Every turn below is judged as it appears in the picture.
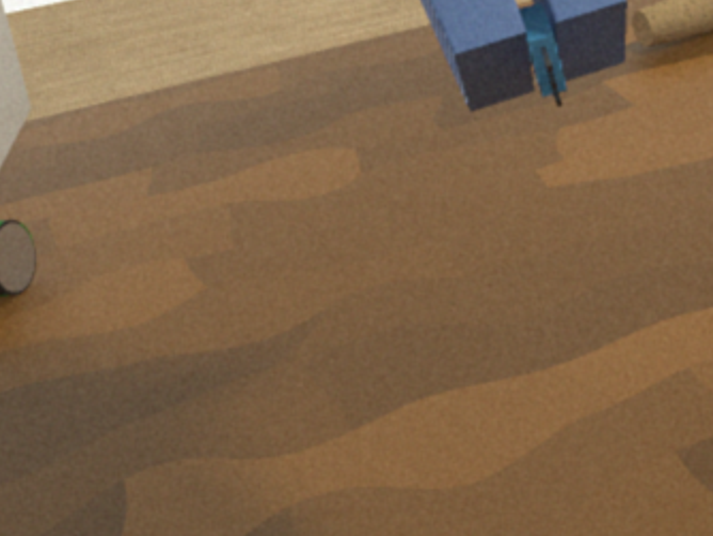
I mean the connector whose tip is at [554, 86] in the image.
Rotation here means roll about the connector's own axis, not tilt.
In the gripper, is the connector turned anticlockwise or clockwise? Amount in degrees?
1.3 deg clockwise
